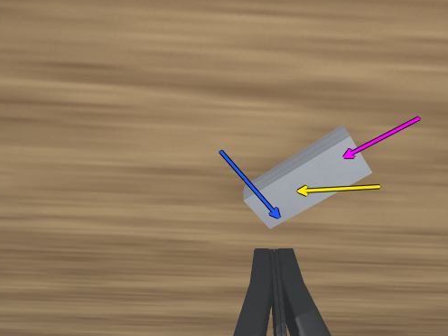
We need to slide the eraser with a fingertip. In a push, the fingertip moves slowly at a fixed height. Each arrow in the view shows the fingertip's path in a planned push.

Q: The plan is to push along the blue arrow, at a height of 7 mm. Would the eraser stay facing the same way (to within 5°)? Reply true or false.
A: false
